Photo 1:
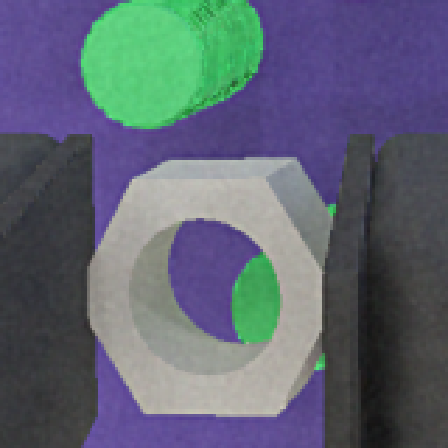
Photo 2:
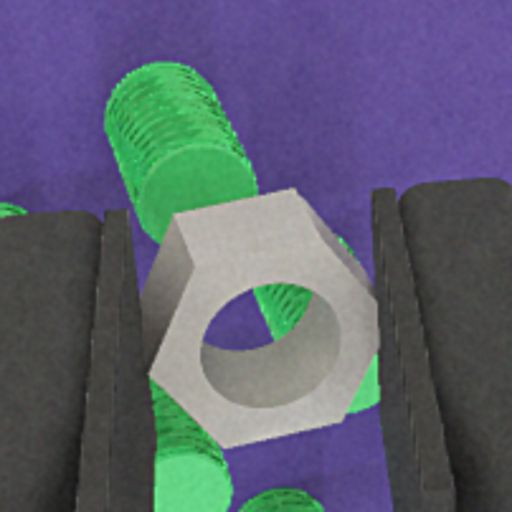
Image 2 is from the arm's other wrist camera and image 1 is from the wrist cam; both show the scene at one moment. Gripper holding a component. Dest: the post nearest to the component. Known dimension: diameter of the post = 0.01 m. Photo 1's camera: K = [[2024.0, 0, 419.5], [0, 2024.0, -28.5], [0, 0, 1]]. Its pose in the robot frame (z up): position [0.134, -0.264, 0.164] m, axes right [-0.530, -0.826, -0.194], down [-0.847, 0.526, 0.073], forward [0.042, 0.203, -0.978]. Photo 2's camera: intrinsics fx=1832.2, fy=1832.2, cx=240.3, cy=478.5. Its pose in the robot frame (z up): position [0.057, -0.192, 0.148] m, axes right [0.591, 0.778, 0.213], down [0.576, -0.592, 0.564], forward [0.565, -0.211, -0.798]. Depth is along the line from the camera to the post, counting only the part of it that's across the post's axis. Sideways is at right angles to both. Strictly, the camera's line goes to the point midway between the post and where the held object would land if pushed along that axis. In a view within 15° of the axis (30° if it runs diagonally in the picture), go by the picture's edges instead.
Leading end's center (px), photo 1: (239,270)
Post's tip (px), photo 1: (292,310)
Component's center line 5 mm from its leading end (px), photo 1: (219,285)
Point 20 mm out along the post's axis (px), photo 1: (213,383)
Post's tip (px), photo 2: (198,200)
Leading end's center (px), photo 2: (246,291)
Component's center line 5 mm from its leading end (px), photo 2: (260,323)
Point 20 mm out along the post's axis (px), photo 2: (254,327)
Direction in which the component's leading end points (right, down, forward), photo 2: [-0.21, -0.56, 0.80]
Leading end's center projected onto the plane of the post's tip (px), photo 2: (226,247)
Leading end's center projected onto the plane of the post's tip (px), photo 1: (267,248)
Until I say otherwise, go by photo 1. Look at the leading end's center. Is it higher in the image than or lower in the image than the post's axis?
Higher
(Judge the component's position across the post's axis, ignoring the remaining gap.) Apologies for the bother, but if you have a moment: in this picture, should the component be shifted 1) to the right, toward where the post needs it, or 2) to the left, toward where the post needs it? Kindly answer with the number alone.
1
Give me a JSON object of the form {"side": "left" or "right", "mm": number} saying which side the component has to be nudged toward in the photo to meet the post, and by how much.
{"side": "right", "mm": 1.9}
